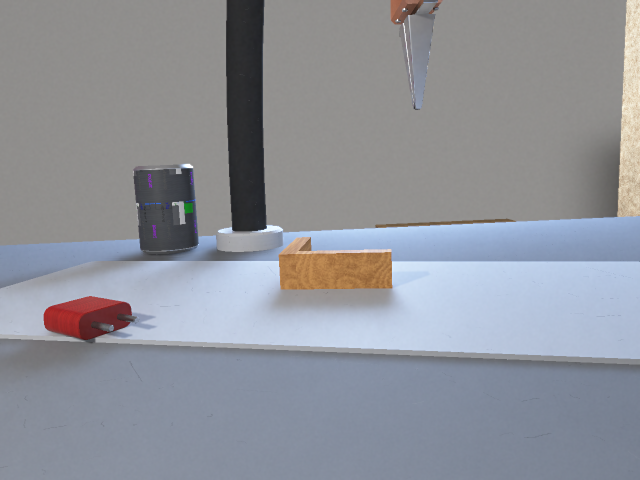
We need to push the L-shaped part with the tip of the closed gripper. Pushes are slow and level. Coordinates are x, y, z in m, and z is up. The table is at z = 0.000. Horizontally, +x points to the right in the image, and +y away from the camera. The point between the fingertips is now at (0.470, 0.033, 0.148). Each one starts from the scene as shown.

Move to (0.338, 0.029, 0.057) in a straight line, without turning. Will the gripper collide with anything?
No

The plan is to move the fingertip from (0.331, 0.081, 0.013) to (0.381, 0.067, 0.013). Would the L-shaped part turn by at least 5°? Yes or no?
Yes

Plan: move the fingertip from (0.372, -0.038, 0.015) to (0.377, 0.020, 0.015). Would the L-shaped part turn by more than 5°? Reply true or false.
false
